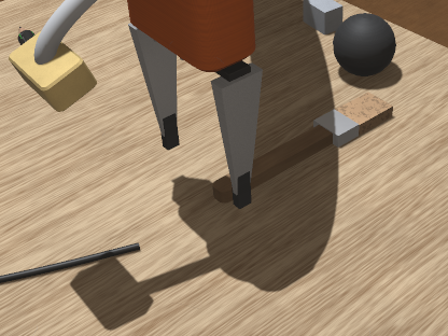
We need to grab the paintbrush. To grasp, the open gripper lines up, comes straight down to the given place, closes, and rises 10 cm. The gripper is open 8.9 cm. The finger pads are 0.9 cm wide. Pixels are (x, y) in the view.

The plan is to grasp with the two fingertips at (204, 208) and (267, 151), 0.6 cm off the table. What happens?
It slips out as the fingers close.
